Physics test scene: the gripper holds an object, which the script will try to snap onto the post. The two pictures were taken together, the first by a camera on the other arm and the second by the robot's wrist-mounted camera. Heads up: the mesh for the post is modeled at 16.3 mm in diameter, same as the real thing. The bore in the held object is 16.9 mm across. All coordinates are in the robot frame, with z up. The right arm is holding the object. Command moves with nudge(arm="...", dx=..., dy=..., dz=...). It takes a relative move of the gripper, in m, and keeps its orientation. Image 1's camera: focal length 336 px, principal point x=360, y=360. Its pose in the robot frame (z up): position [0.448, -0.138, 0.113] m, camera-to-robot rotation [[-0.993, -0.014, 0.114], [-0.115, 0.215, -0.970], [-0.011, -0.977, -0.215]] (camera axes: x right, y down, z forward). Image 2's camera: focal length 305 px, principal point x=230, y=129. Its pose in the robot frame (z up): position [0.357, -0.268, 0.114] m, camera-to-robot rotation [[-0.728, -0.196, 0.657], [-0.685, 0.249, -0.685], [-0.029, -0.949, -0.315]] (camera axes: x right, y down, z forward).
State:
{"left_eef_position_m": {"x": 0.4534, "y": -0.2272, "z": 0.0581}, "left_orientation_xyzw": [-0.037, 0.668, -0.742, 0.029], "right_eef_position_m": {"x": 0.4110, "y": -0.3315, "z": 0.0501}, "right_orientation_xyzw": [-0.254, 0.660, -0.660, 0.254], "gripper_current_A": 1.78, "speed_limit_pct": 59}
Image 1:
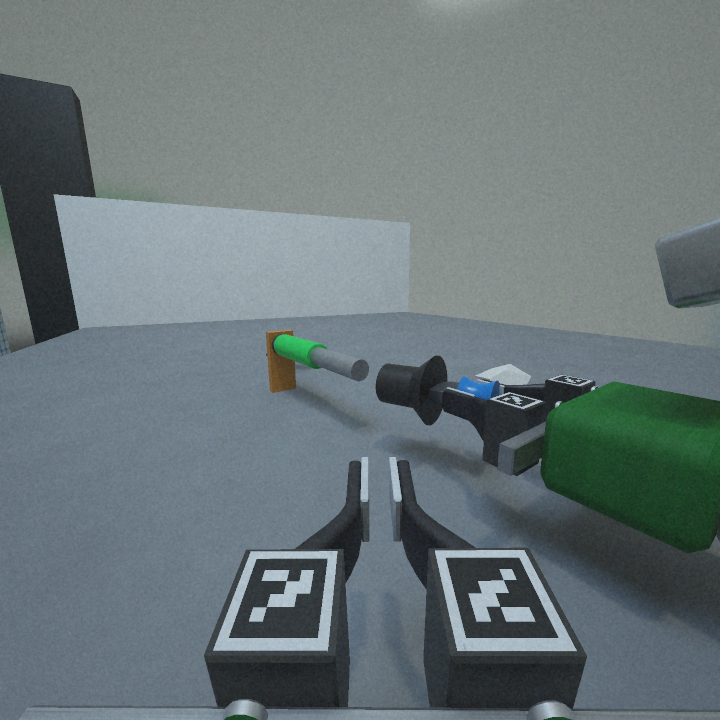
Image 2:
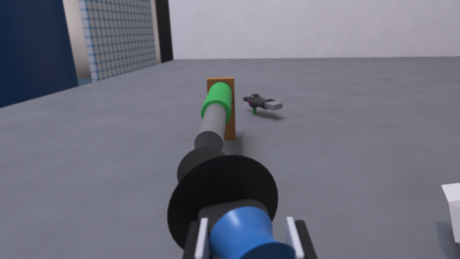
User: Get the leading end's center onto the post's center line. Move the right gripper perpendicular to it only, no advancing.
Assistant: nudge(arm="right", dx=0.0002, dy=0.0002, dz=0.0028)

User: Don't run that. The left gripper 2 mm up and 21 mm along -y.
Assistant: nudge(arm="left", dx=0.0000, dy=-0.0210, dz=0.0020)
